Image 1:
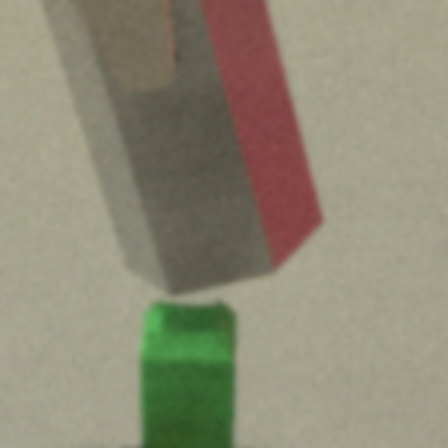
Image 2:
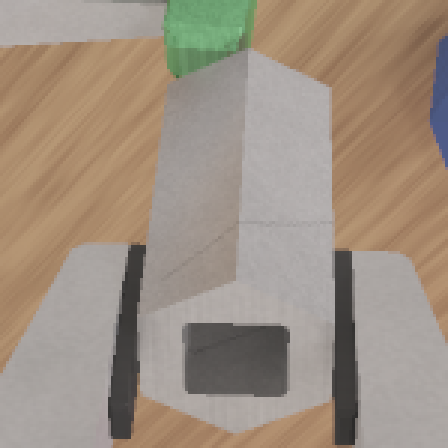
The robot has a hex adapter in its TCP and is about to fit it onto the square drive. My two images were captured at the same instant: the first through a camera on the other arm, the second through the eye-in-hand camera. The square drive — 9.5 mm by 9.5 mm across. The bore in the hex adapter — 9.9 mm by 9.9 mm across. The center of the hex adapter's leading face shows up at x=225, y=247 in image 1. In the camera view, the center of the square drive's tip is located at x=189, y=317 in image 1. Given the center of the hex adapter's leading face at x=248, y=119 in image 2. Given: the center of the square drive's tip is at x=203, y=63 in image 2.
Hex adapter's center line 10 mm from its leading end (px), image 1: x=199, y=159
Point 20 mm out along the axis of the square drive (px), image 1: x=190, y=136
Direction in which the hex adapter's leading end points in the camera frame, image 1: [0.26, 0.91, 0.34]
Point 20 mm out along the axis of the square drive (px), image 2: x=177, y=212
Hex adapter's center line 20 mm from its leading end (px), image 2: x=241, y=243
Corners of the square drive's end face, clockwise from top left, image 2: x=168, y=40, x=235, y=45, x=237, y=86, x=171, y=80
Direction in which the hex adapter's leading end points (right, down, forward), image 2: [0.04, -0.55, 0.84]
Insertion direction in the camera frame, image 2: [0.12, -0.75, 0.65]
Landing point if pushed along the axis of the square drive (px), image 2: x=253, y=85
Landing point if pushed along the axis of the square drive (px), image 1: x=224, y=288

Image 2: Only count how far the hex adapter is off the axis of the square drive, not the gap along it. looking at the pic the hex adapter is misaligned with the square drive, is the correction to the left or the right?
to the left

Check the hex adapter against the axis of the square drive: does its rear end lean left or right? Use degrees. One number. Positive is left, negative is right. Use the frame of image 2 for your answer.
-2.8

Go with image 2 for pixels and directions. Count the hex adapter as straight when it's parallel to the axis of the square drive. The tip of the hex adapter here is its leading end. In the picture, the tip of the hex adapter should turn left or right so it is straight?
right

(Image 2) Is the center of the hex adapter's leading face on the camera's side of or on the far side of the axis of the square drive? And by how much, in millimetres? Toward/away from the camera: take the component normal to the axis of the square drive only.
2.8 mm to the far side

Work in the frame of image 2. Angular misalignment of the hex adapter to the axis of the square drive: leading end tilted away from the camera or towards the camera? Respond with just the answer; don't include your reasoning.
Away

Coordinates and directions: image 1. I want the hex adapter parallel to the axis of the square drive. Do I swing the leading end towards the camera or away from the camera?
Away

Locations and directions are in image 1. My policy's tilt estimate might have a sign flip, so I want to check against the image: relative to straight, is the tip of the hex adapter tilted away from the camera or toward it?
The tip is tilted toward the camera.

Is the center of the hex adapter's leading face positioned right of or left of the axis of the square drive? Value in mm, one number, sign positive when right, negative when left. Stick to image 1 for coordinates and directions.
3.6

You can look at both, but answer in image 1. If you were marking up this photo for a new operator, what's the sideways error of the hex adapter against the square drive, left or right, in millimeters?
Right, 3.6 mm
